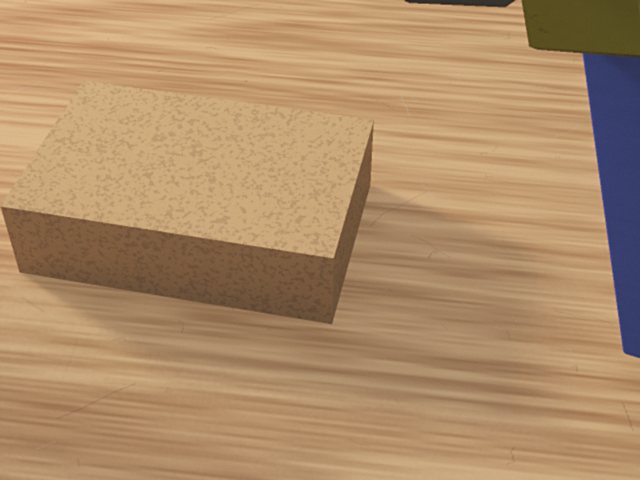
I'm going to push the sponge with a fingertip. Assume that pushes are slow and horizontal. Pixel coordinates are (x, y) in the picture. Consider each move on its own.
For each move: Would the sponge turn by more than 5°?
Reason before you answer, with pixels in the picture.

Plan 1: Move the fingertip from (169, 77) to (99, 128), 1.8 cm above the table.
Center of mass: (199, 194)
Looking along the push, its line passes 4.0 cm right of the center of mass.
Pushing on the right turns it counterclockwise.
Answer: Yes.

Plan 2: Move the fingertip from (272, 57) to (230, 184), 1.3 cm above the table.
Center of mass: (199, 194)
Looking along the push, its line passes 0.8 cm left of the center of mass.
Pushing on the left turns it clockwise.
Answer: Yes.

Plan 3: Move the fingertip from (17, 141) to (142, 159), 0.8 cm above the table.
Center of mass: (199, 194)
Looking along the push, its line passes 1.7 cm left of the center of mass.
Pushing on the left turns it clockwise.
Answer: Yes.

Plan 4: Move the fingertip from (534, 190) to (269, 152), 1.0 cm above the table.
Center of mass: (199, 194)
Looking along the push, its line passes 2.6 cm right of the center of mass.
Pushing on the right turns it counterclockwise.
Answer: Yes.

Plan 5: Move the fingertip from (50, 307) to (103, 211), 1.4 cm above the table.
Center of mass: (199, 194)
Looking along the push, its line passes 2.4 cm left of the center of mass.
Pushing on the left turns it clockwise.
Answer: Yes.

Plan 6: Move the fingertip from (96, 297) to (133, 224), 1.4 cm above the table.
Center of mass: (199, 194)
Looking along the push, its line passes 1.4 cm left of the center of mass.
Pushing on the left turns it clockwise.
Answer: Yes.
